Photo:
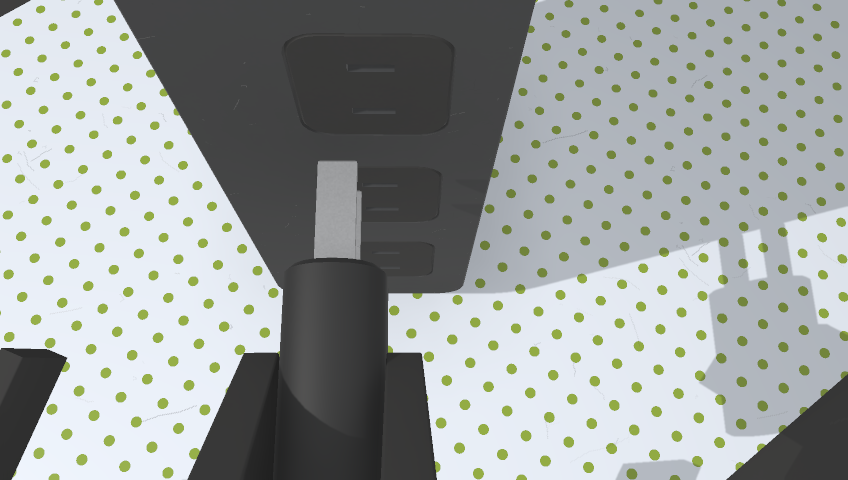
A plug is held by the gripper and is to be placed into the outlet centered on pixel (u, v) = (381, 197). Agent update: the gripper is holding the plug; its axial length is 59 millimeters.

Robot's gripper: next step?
Move the plug 7.4 mm right and 24.1 mm farther from the camera. Then slide it straight in.

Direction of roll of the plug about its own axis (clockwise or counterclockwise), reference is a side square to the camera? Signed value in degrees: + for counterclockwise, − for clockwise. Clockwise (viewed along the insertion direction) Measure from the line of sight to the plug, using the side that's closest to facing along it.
5

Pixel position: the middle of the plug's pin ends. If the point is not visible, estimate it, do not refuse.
(341,177)

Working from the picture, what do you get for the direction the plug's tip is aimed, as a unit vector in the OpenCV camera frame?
[-0.01, -0.95, 0.32]

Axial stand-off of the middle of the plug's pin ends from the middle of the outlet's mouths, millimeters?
6.2 mm

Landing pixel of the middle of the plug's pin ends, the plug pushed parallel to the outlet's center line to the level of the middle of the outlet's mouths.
(342,143)

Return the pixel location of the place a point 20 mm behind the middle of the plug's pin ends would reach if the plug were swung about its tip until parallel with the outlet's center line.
(337,291)
